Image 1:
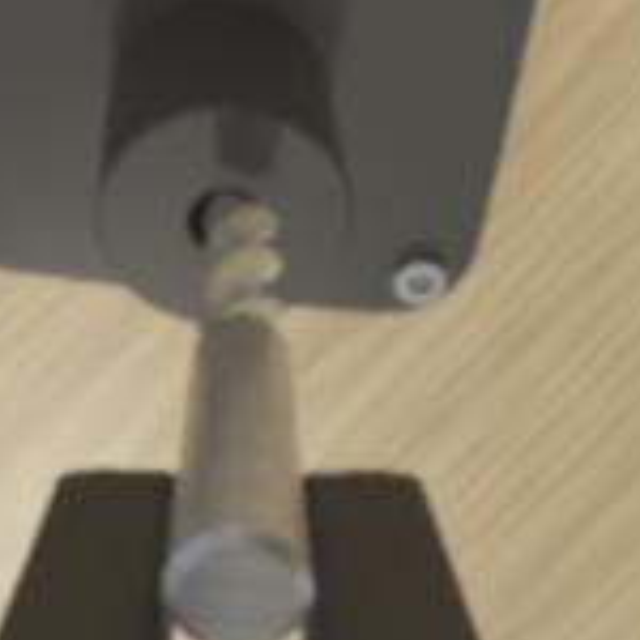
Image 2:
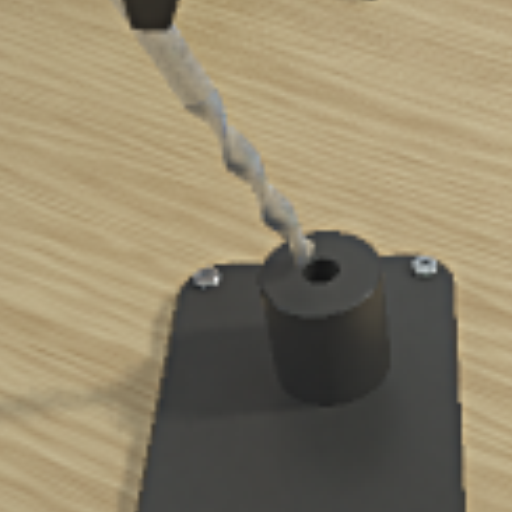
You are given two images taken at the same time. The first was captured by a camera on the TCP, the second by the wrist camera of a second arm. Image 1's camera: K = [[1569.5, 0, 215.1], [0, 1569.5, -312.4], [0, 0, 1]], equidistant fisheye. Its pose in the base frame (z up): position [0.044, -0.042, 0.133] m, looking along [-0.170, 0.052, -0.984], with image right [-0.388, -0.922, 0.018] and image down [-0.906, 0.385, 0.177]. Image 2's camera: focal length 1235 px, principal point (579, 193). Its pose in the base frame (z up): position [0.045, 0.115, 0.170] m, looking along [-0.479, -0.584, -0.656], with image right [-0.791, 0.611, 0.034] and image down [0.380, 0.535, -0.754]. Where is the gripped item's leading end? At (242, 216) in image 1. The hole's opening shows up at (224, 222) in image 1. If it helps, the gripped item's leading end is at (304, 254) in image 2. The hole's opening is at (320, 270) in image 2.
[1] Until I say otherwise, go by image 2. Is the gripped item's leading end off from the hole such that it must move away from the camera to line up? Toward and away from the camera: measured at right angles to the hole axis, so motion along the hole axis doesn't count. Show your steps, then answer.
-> Image 2: leading end at (304, 254), hole at (320, 270)
Image 1: leading end at (242, 216), hole at (224, 222)
Let g be the gap along the axis, d the offset away from image 2's camera, and s the offset to the right in image 2
s ≈ -2.1 mm
In image 2 it looks 2.9 mm out along the axis: 0.72 g + 0.69 d + 0.01 s = 2.9
In image 1 it looks 1.3 mm across the axis (right is positive): 1.0 d - 0.04 s = 1.3
Solving: g = 2.9 mm, d = 1.2 mm
Answer: no
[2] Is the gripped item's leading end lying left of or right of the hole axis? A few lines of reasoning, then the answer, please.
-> Leading end at (304, 254), hole at (320, 270)
Gap along the axis ≈ 2.9 mm
Pushed straight in, it lands at (306, 267)
Its miss has a component of 13.5 px left
Scale that way ≈ 6.3 px/mm
Offset = 13.5 / 6.3 = 2.1 mm
Answer: left
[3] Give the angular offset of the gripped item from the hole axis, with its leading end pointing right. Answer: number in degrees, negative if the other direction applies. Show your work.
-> Leading end at (304, 254)
30 mm back along its center line: (218, 125)
If it were straight, that would be at (281, 105)
The difference has a component of 65.1 px left
At about 7.14 px/mm, that's 65.1 / 7.14 = 9.1 mm
Its back end leans asin(9.1 / 30) = 18° that way, so its leading end points right
Answer: 18
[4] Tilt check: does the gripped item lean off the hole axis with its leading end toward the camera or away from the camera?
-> away
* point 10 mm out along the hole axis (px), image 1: (228, 290)
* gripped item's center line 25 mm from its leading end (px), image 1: (241, 301)
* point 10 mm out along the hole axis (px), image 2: (314, 225)
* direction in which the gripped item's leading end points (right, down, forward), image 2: [0.25, 0.65, 0.72]
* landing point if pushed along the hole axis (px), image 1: (240, 198)
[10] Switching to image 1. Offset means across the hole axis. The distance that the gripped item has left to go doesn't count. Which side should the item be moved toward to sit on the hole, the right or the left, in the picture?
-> left
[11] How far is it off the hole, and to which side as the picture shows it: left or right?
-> 1.3 mm to the right
